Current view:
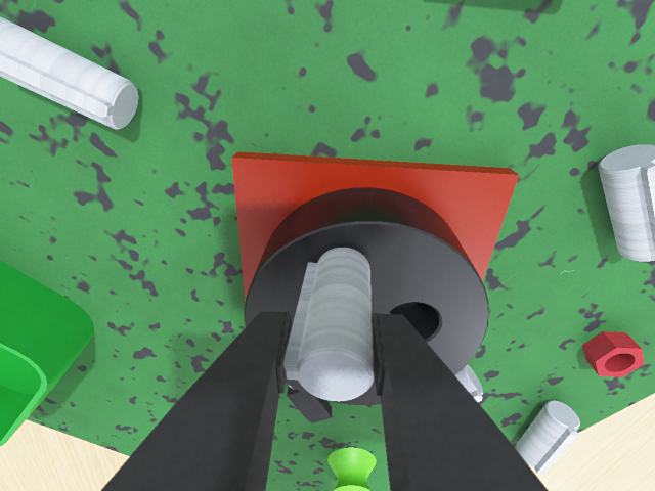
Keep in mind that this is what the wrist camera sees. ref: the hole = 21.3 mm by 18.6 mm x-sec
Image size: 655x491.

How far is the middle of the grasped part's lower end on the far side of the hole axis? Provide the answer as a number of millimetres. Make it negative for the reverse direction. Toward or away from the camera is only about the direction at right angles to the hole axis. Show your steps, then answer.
Tip at [343, 268], hole at [412, 324]
Gap along the axis ≈ 0.6 mm
Pushed straight in, it lands at [343, 267]
Its miss has a component of 64.7 px to the near side
Scale that way ≈ 2.39 px/mm
Offset = 64.7 / 2.39 = 27.1 mm
Answer: -27.1
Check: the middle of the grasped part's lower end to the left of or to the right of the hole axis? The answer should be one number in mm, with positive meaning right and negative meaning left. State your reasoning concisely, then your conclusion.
Tip at [343, 268], hole at [412, 324]
Gap along the axis ≈ 0.6 mm
Pushed straight in, it lands at [343, 267]
Its miss has a component of 60.1 px left
Scale that way ≈ 3.07 px/mm
Offset = 60.1 / 3.07 = 19.6 mm
Answer: -19.6
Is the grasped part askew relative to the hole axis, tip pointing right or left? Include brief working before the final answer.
Tip at [343, 268]
30 mm back along its center line: [337, 341]
If it were straight, that would be at [343, 340]
The difference has a component of 5.9 px left
At about 4.23 px/mm, that's 5.9 / 4.23 = 1.4 mm
Its back end leans asin(1.4 / 30) = 3° that way, so its tip points right
Answer: Right
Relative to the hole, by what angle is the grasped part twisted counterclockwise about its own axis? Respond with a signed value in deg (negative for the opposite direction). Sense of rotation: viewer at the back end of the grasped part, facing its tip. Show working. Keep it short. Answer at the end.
Across its tip, its midline runs from [315, 267] to [371, 270]
Matched to the hole, that would run from [315, 266] to [371, 271]
So it's rolled about 2° counterclockwise
Answer: 2
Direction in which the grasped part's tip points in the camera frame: [0.09, -0.51, 0.86]
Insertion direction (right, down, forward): [0.04, -0.50, 0.86]
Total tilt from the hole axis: 3 degrees
